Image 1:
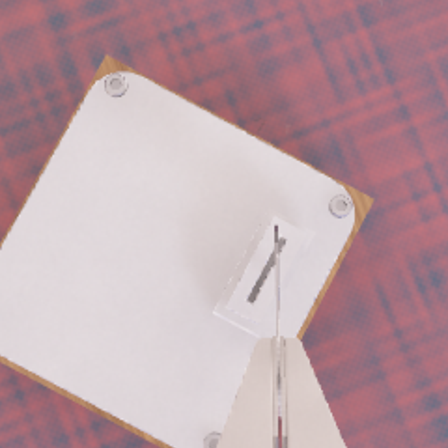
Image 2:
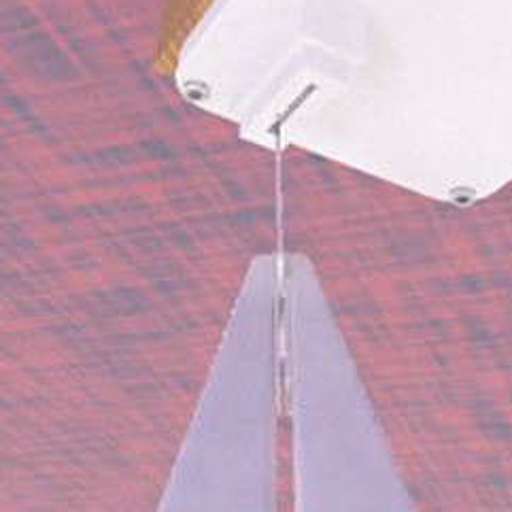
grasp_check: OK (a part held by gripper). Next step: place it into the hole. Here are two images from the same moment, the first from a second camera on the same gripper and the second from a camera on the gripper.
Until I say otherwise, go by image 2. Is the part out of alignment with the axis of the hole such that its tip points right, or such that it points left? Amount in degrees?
Left, 3°
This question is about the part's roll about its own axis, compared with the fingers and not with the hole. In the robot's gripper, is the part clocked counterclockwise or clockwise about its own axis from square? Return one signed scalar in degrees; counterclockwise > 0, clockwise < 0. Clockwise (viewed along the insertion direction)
0
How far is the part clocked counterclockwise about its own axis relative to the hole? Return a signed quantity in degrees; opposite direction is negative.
31
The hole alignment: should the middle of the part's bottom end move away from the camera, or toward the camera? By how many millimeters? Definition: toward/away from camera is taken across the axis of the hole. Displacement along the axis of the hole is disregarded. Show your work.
Tip at (278, 155), hole at (291, 111)
Gap along the axis ≈ 8.6 mm
Pushed straight in, it lands at (282, 116)
Its miss has a component of 6.4 px away from the camera
Scale that way ≈ 3.44 px/mm
Offset = 6.4 / 3.44 = 1.9 mm
Final answer: Toward, 1.9 mm
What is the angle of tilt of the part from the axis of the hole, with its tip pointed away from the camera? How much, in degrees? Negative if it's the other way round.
30
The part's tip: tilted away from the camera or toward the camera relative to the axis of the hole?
Away
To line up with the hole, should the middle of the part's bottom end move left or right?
Right
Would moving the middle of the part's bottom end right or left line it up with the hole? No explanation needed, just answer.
Right
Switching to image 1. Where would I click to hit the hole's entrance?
(266, 269)
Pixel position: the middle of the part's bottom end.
(276, 258)
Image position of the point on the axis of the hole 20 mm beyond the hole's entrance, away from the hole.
(274, 261)
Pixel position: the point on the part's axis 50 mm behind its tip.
(279, 375)
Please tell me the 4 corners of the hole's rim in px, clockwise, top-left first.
(280, 235), (287, 239), (252, 303), (246, 300)
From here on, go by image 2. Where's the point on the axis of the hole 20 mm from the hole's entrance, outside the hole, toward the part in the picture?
(282, 204)
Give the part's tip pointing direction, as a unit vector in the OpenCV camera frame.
[0.02, -0.43, 0.90]
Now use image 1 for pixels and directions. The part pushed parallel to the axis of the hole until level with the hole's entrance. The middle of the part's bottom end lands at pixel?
(273, 262)
